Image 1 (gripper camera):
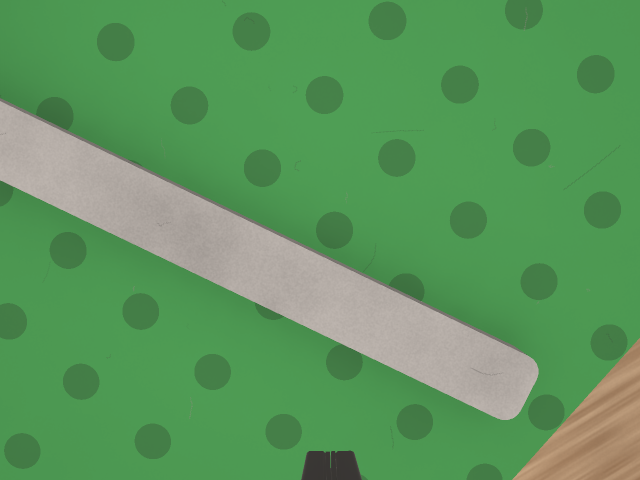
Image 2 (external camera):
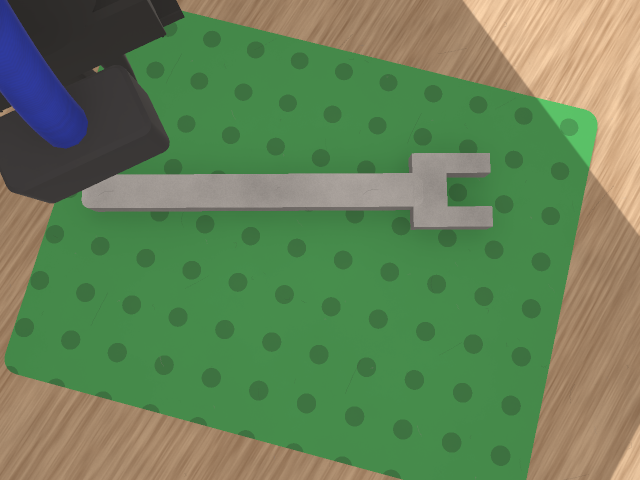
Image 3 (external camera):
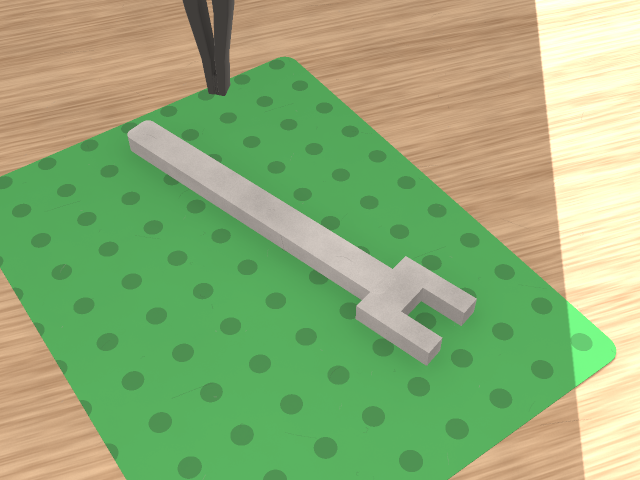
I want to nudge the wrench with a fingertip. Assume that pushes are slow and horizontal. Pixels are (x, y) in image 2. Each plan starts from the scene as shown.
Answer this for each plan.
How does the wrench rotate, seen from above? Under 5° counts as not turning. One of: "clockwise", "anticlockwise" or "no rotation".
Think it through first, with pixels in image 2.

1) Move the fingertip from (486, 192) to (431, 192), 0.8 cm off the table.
Center of mass: (305, 192)
Looking along the push, its line passes 0.1 cm left of the center of mass.
That leaves almost no lever to turn it.
Answer: no rotation

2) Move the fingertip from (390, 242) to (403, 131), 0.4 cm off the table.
Center of mass: (305, 192)
Looking along the push, its line passes 6.3 cm right of the center of mass.
Pushing on the right turns it counterclockwise.
Answer: anticlockwise

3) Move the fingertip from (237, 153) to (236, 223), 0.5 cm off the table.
Center of mass: (305, 192)
Looking along the push, its line passes 4.8 cm right of the center of mass.
Pushing on the right turns it counterclockwise.
Answer: anticlockwise

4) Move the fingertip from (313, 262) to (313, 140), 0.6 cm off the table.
Center of mass: (305, 192)
Looking along the push, its line passes 0.5 cm right of the center of mass.
Pushing on the right turns it counterclockwise.
Answer: anticlockwise

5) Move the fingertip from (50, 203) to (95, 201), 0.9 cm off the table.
Center of mass: (305, 192)
The line of the push goes through the center of mass.
That leaves almost no lever to turn it.
Answer: no rotation

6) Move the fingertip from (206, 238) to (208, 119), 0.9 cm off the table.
Center of mass: (305, 192)
Looking along the push, its line passes 6.8 cm left of the center of mass.
Pushing on the left turns it clockwise.
Answer: clockwise

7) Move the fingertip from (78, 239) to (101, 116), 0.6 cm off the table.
Center of mass: (305, 192)
Looking along the push, its line passes 15.2 cm left of the center of mass.
Pushing on the left turns it clockwise.
Answer: clockwise

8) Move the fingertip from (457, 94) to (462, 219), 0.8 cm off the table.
Center of mass: (305, 192)
Looking along the push, its line passes 10.7 cm left of the center of mass.
Pushing on the left turns it clockwise.
Answer: clockwise
